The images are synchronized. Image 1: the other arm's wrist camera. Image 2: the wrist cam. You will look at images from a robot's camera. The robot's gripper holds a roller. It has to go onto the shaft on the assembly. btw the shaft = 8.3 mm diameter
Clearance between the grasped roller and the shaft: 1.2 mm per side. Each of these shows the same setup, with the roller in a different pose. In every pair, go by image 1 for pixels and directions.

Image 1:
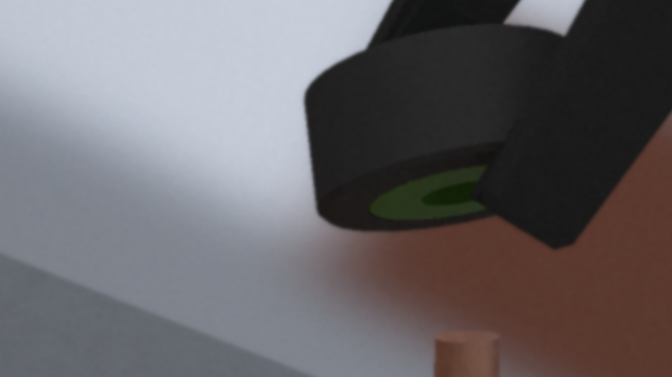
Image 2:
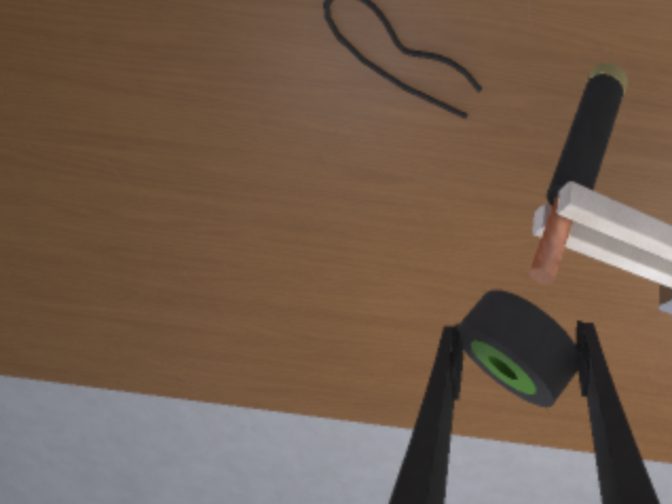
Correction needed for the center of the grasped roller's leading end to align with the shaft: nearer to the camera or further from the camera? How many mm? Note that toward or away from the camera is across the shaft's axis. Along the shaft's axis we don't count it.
Further, 3.2 mm
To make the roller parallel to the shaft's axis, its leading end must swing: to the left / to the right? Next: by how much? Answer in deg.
Left, 10°
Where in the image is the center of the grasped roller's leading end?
(463, 193)
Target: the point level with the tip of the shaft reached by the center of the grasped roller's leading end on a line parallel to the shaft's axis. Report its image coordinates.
(461, 341)

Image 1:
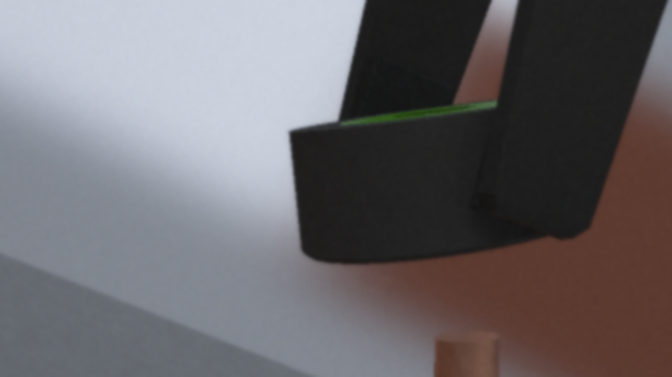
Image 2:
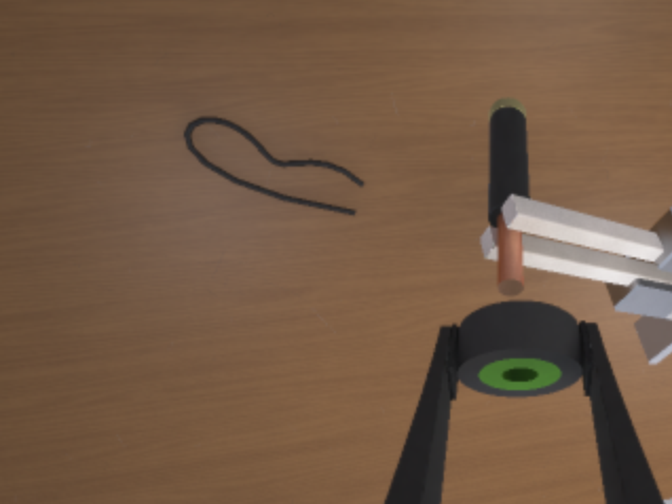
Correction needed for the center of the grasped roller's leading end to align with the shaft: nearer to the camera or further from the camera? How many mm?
Further, 3.8 mm
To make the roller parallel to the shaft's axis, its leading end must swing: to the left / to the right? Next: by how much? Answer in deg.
Left, 7°
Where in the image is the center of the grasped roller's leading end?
(449, 232)
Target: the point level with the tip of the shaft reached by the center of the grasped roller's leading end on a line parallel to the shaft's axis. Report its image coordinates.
(448, 342)

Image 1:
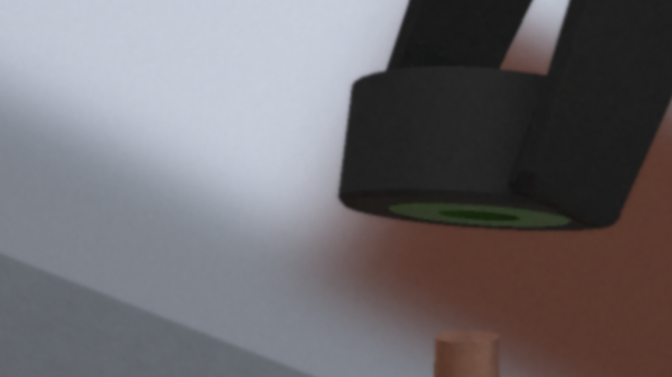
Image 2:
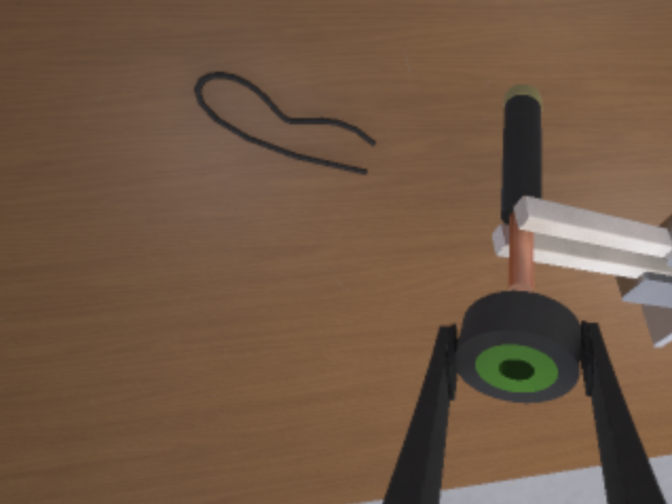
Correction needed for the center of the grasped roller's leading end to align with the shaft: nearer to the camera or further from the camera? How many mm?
Nearer, 0.1 mm
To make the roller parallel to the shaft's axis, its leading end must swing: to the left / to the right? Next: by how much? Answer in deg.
Right, 4°
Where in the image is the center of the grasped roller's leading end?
(479, 215)
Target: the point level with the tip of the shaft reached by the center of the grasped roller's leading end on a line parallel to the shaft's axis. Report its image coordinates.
(478, 336)
